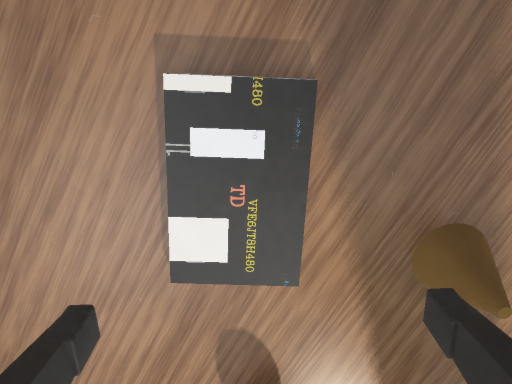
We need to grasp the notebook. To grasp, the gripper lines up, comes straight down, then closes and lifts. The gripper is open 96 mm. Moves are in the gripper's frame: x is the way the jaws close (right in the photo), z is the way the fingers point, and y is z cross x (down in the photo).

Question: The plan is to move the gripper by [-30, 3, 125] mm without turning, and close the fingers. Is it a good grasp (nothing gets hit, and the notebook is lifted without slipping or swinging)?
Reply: No

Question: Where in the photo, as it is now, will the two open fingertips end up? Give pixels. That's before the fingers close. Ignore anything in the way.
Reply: [126, 193] and [286, 185]

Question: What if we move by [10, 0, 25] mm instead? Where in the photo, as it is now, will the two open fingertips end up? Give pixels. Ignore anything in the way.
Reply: [150, 274] and [421, 262]

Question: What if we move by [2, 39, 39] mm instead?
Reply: [152, 338] and [379, 328]

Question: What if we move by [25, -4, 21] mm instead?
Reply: [190, 268] and [471, 256]
